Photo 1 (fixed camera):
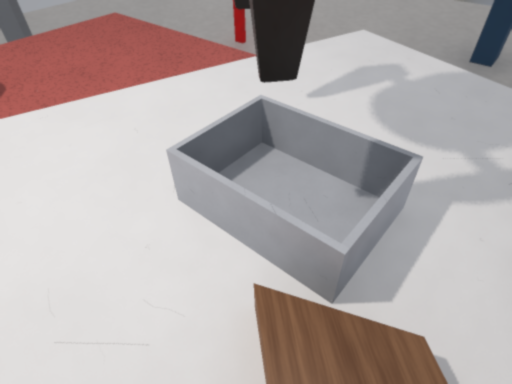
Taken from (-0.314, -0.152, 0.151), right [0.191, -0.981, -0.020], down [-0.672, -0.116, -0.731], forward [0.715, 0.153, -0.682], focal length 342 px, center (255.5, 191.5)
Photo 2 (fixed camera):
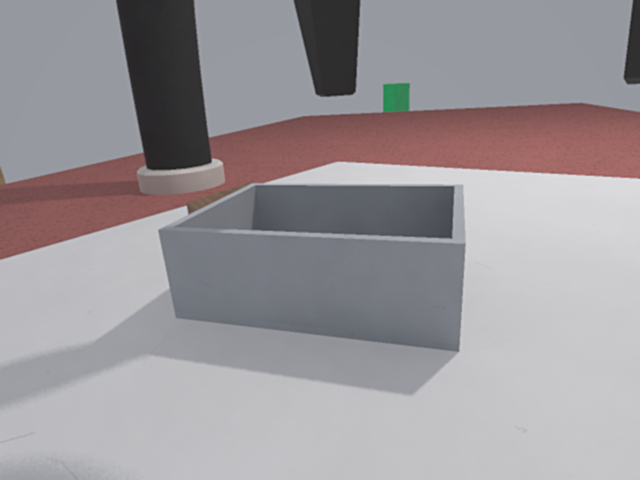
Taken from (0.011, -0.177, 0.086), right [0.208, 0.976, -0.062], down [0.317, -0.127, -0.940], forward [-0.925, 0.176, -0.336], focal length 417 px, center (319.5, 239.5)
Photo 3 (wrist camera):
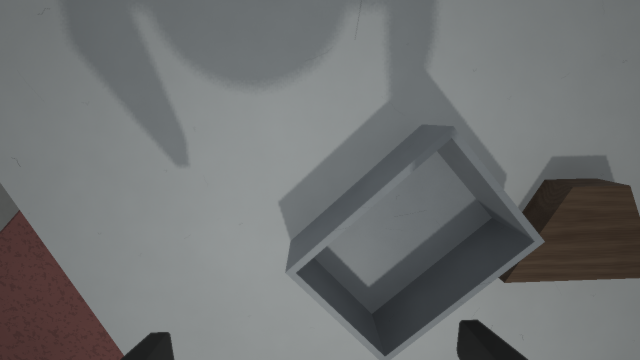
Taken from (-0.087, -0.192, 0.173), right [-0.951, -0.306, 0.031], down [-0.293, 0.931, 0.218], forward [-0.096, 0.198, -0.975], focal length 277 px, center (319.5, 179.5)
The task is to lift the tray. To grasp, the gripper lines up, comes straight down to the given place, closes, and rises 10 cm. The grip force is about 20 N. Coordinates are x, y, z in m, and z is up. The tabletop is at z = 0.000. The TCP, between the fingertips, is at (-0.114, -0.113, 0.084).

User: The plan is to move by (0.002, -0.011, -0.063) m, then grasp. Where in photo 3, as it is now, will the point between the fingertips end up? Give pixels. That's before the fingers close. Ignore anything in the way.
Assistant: (316, 241)

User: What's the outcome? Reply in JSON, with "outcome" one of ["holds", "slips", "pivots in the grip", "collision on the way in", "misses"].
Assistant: {"outcome": "holds"}

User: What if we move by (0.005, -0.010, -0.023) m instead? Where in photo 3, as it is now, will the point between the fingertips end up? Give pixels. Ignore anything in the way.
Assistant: (313, 281)

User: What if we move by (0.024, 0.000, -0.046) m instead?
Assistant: (272, 263)
